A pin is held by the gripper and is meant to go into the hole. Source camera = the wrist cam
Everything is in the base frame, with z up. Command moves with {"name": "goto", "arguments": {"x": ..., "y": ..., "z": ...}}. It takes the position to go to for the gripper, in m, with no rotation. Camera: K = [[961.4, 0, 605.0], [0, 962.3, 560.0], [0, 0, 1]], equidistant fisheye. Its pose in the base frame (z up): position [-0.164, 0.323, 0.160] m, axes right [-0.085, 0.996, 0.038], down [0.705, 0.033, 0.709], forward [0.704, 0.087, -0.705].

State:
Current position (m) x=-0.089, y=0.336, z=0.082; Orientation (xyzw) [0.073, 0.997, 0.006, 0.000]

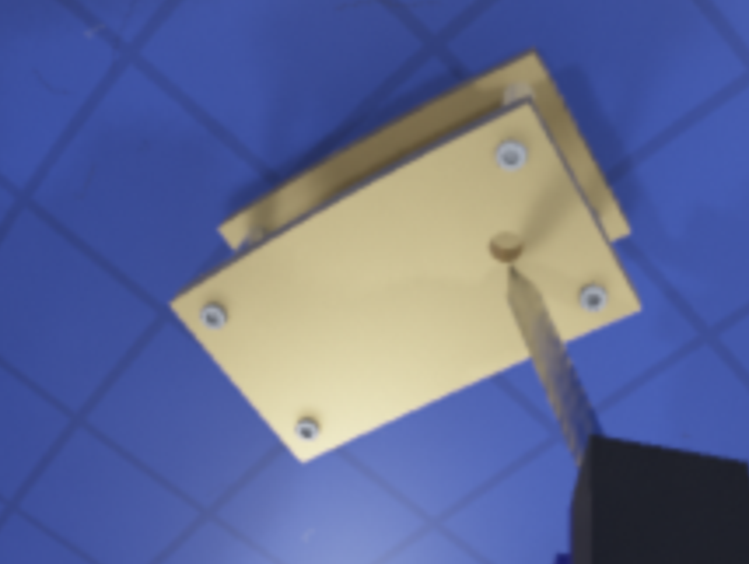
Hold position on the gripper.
{"name": "goto", "arguments": {"x": -0.089, "y": 0.336, "z": 0.082}}
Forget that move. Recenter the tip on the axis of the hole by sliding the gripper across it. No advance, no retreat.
{"name": "goto", "arguments": {"x": -0.092, "y": 0.335, "z": 0.082}}
